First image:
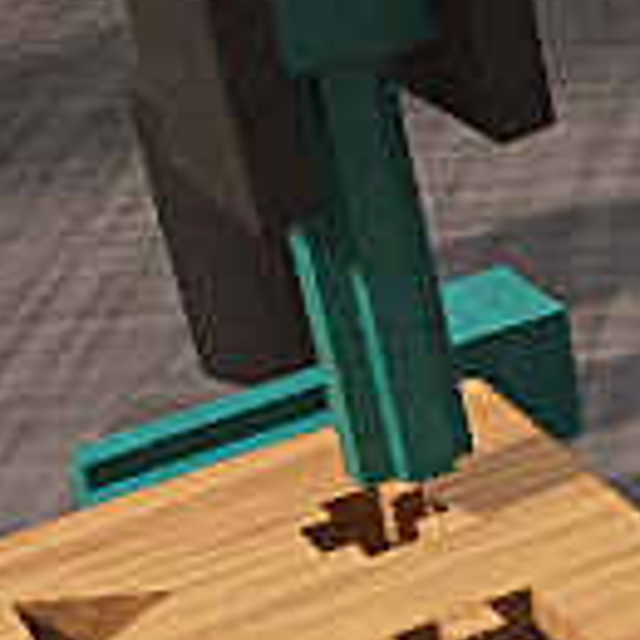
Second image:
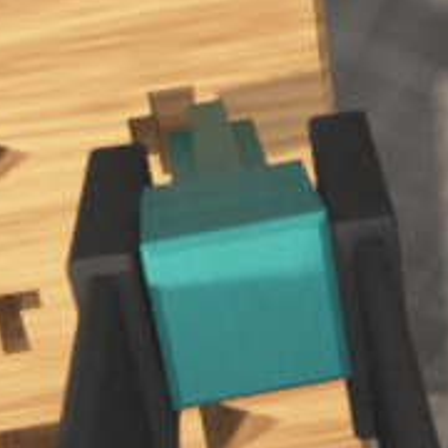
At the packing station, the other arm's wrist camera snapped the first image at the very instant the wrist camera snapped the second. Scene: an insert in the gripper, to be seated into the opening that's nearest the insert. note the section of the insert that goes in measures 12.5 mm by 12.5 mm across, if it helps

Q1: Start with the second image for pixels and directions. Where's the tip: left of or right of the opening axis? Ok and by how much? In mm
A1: right, 5.0 mm

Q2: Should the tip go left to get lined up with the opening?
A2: yes

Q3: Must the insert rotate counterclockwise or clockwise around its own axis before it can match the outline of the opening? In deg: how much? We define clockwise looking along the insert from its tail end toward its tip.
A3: clockwise, 1°

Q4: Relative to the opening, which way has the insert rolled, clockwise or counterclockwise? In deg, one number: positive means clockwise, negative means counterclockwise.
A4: -1

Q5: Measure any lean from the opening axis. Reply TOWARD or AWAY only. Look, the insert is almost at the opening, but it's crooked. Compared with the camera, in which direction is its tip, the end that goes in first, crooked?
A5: AWAY
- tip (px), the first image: [411, 466]
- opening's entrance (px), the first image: [373, 519]
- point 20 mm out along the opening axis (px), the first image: [341, 346]
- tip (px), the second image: [212, 142]
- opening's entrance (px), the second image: [177, 131]
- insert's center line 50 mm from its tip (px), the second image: [239, 269]
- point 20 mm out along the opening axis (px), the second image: [184, 195]
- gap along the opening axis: 4.7 mm
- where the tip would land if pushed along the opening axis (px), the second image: [210, 128]
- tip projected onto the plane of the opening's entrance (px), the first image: [418, 506]

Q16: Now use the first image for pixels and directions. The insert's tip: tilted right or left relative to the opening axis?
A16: right

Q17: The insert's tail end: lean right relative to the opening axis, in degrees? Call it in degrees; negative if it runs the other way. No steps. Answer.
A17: -3
